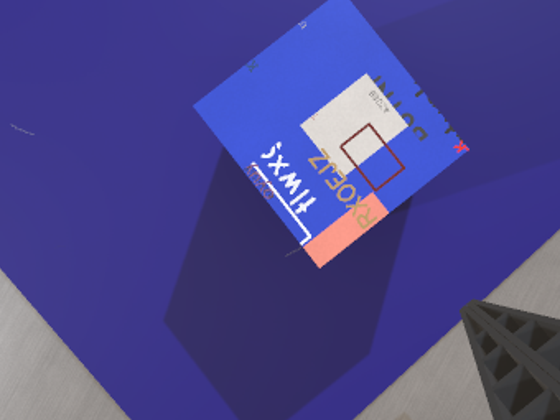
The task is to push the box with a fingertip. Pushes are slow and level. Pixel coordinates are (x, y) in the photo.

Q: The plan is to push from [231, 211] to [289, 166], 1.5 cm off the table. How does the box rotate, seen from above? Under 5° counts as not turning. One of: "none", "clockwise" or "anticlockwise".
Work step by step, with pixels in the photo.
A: In the photo, it goes mostly right.
The center of mass is at [328, 134].
The push's line passes through the center of mass.
Pushing right, through the center of mass, slides it with almost no turn.
Answer: none
